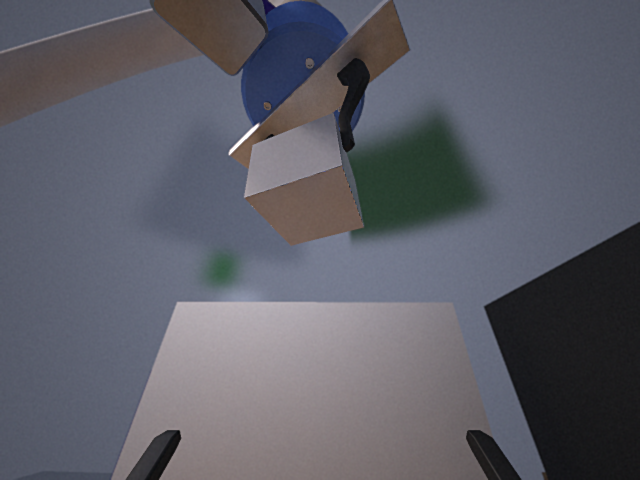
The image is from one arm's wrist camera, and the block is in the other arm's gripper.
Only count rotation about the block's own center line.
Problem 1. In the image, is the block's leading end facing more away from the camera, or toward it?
Toward
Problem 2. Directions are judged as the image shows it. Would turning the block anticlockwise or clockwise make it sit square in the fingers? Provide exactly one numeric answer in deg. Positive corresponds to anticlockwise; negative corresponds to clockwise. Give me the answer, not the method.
18
